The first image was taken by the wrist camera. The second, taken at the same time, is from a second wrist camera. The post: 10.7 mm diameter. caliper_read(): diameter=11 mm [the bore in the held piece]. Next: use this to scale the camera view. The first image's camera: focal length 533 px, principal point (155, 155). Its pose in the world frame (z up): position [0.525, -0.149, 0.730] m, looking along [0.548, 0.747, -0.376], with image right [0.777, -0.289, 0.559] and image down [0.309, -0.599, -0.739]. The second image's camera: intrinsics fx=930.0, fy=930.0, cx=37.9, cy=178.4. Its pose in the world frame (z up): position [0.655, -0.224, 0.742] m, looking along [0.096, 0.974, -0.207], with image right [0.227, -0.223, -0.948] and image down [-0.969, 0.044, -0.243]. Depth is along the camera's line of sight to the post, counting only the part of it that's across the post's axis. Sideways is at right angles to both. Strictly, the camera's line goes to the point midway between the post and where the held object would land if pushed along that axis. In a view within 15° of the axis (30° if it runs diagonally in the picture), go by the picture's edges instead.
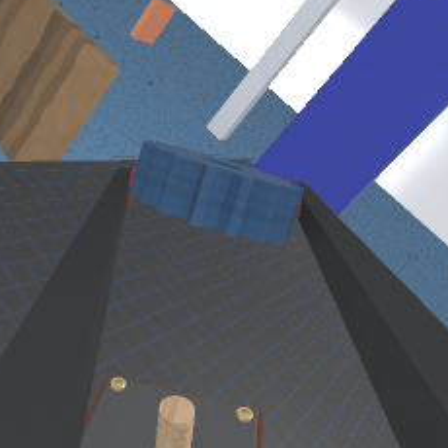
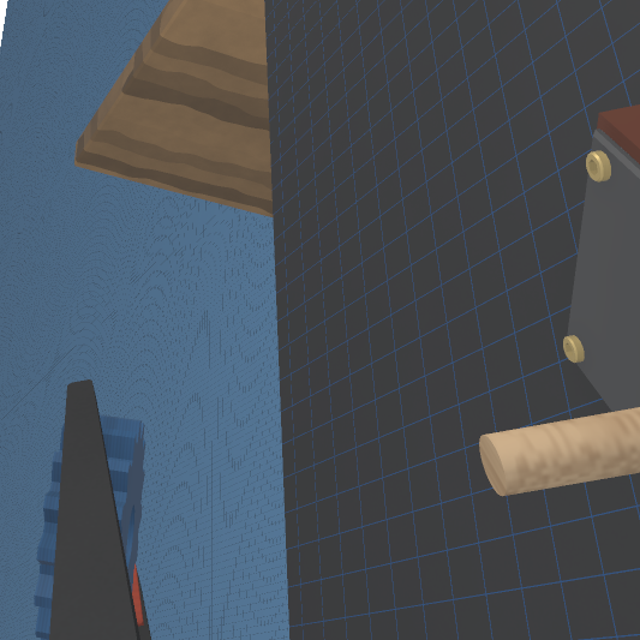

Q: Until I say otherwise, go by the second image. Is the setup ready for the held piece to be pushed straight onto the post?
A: No. Tilt the held piece's back end 18° toward the bottom of the picture, pivoting on its leading end. Shift the held piece 0.13 cm toward the top of the picture and 0.43 cm further from the camera. Then push it straight on.
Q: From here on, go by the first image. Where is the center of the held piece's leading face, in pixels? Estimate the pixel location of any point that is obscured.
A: (207, 213)
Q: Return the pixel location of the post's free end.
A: (177, 409)
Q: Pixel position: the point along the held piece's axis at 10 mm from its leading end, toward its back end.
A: (218, 175)
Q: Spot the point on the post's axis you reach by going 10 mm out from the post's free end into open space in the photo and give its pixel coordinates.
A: (180, 382)
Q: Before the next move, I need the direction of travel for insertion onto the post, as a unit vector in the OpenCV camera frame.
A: [-0.07, 0.94, 0.32]
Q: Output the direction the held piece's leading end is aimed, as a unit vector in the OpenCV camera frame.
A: [-0.28, 0.96, 0.09]
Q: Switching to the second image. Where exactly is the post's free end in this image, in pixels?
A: (492, 465)
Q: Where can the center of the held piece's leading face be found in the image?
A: (130, 536)
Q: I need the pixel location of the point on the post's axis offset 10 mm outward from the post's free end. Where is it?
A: (436, 475)
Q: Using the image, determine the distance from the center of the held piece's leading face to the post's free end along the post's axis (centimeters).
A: 6.62
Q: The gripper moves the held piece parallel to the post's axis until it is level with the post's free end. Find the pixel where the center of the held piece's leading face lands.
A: (502, 471)
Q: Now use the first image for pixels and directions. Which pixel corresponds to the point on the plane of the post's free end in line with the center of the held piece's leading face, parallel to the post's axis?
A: (183, 420)
